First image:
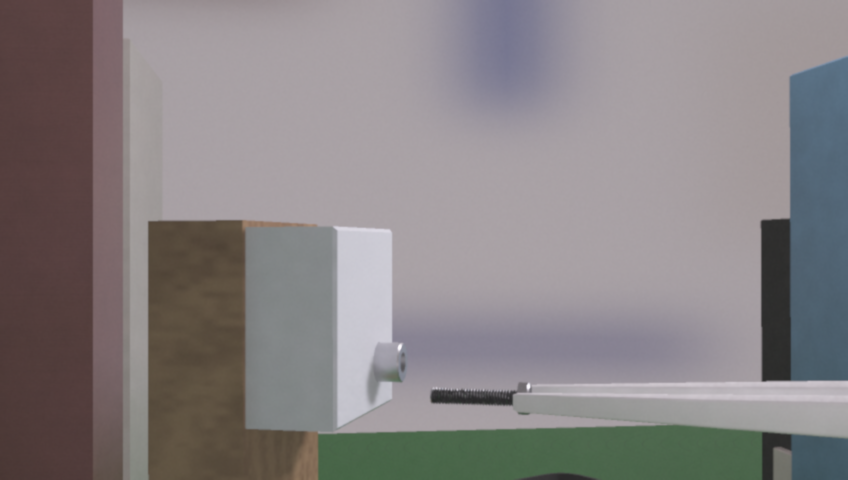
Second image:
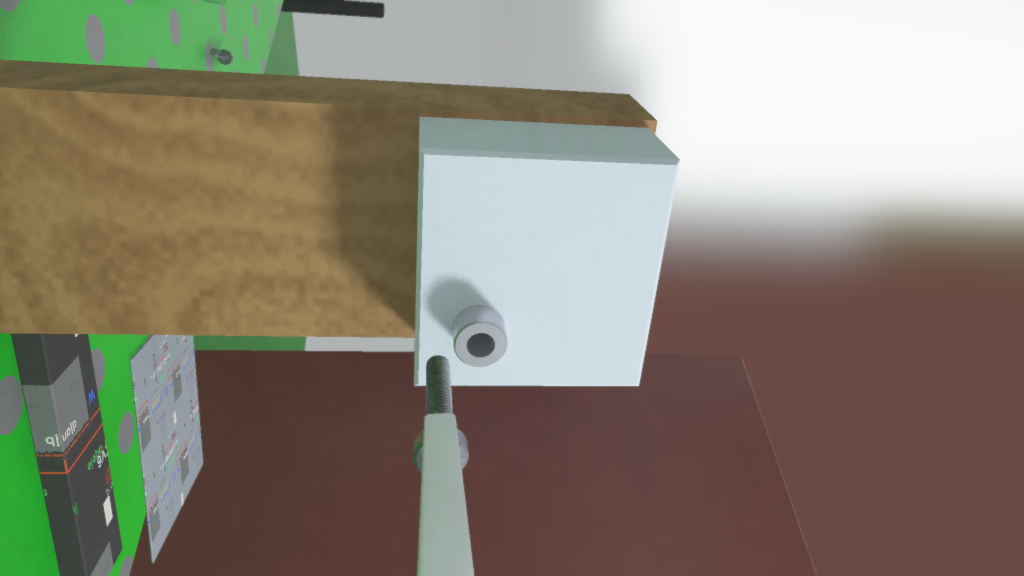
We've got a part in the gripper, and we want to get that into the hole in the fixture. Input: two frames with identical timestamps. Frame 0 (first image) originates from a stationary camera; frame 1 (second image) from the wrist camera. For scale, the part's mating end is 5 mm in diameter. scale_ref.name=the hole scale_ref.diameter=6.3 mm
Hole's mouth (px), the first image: (402, 362)
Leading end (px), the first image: (431, 395)
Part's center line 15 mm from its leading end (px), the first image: (480, 397)
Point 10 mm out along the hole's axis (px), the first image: (435, 363)
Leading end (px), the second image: (437, 364)
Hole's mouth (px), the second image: (480, 345)
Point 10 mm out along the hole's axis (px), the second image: (484, 370)
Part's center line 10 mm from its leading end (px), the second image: (438, 392)
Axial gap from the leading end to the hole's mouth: 9 mm
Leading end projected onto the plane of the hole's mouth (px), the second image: (437, 341)
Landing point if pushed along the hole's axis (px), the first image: (402, 394)
